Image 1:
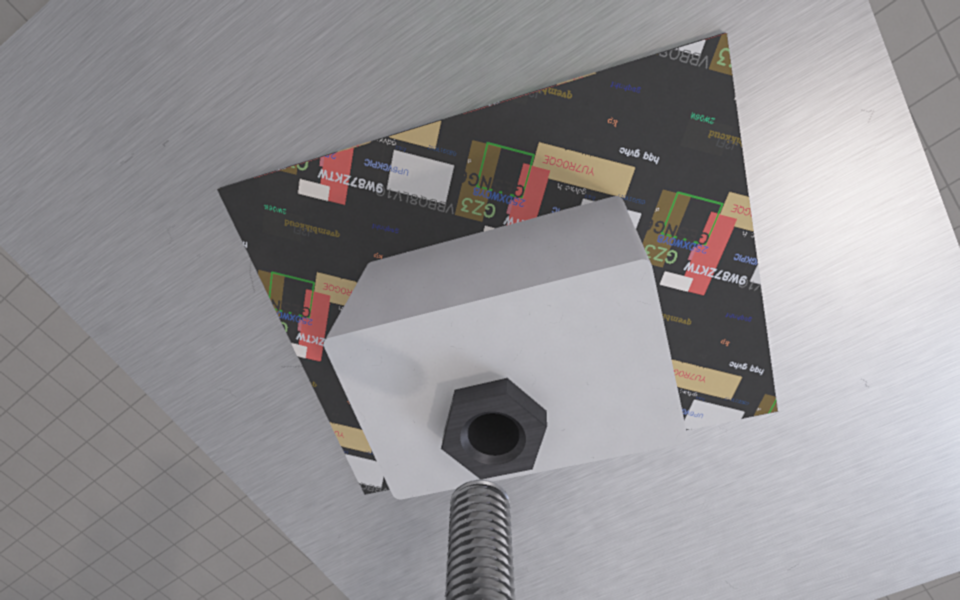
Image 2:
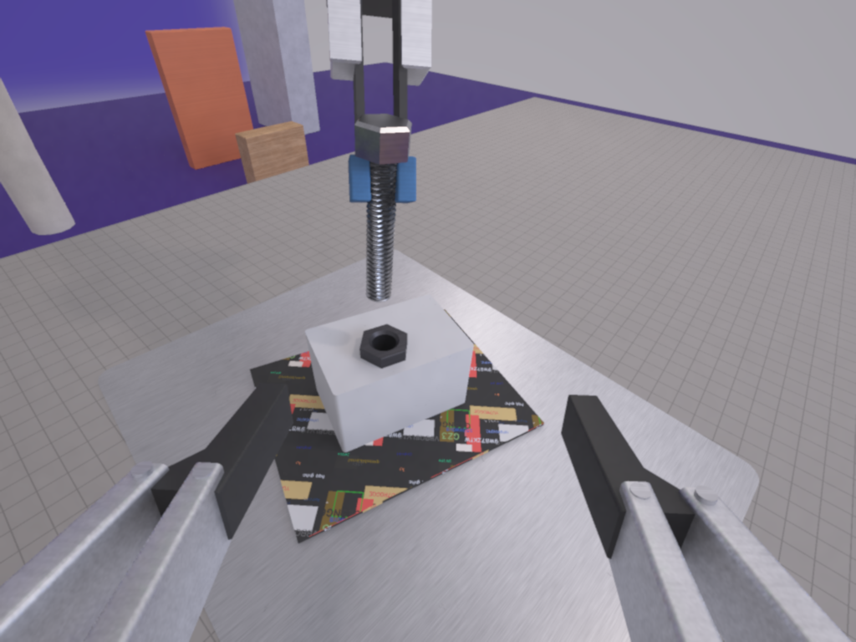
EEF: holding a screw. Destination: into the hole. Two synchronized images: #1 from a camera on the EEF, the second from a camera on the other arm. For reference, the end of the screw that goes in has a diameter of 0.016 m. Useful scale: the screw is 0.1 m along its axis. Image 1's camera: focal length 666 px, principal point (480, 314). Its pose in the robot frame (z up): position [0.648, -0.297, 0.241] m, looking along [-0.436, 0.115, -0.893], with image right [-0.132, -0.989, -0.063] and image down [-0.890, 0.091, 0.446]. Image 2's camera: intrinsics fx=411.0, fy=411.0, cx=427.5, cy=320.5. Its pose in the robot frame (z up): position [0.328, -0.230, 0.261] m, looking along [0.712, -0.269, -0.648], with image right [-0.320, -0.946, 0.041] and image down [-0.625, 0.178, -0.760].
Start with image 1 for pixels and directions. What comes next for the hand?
Swing the screw's back end 4° to the left, pivoting on its tip. Shift the screw 2.2 mm to the right and 5.1 mm further from the camera. Then guide it straight in.
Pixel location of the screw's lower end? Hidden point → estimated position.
(480, 501)
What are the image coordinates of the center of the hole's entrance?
(493, 438)
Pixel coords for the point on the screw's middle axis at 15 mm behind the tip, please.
(480, 544)
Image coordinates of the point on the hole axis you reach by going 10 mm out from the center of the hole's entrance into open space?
(491, 459)
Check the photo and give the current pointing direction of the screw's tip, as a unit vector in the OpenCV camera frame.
[0.00, -0.45, 0.89]
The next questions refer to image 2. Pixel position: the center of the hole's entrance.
(384, 340)
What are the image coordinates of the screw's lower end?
(378, 295)
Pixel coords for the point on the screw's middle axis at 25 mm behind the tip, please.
(379, 260)
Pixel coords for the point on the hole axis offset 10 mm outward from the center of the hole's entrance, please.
(383, 329)
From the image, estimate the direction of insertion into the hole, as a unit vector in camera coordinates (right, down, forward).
[-0.04, 0.76, 0.65]
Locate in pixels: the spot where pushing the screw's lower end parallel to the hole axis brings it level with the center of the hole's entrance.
(380, 335)
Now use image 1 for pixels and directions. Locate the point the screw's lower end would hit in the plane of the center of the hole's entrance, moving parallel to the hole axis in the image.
(487, 424)
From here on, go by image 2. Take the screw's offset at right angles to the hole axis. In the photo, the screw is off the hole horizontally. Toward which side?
The left side
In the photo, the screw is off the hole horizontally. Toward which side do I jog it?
The right side
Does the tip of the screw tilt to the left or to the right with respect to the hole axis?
Left
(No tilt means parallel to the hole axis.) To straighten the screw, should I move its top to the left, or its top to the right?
Top to the left
